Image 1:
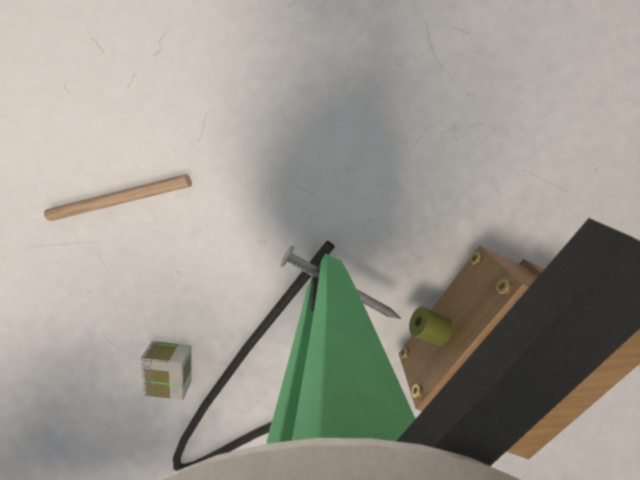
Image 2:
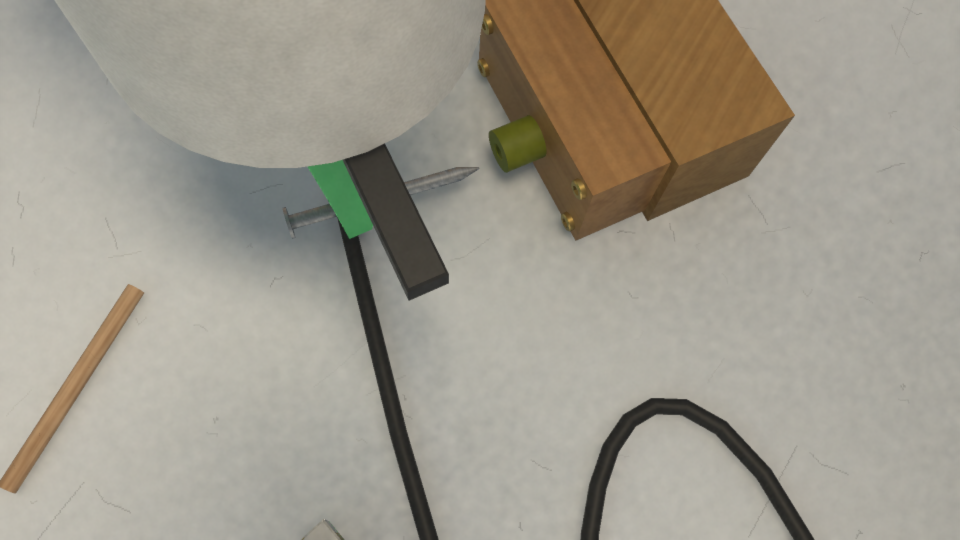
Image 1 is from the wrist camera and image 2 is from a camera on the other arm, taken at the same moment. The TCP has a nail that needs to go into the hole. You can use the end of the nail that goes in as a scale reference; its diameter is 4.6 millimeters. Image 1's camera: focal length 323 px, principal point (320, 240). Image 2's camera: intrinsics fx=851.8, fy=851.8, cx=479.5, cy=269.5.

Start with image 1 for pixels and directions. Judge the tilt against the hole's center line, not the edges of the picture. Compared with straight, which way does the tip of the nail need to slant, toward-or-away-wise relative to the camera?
Toward the camera
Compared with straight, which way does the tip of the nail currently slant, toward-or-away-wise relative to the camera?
Away from the camera
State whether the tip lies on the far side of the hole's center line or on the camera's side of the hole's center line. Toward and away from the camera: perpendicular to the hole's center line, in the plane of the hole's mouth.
Far side
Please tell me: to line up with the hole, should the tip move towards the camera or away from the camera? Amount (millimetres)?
1.4 mm towards
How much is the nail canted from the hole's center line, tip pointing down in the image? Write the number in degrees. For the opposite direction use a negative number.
6
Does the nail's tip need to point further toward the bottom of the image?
No
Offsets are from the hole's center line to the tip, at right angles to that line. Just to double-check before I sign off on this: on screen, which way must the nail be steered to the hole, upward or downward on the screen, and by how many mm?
Upward, 2.1 mm
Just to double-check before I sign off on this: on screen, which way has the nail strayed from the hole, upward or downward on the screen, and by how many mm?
Downward, 2.1 mm
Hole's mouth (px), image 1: (417, 320)
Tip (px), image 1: (400, 318)
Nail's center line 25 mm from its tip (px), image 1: (357, 294)
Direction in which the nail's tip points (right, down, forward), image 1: [0.84, 0.49, 0.22]
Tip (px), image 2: (479, 167)
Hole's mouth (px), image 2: (498, 151)
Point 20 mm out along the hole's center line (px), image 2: (441, 175)
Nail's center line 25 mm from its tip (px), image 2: (404, 189)
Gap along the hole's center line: 8.0 mm
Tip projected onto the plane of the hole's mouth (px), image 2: (501, 158)
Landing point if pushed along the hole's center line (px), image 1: (414, 324)
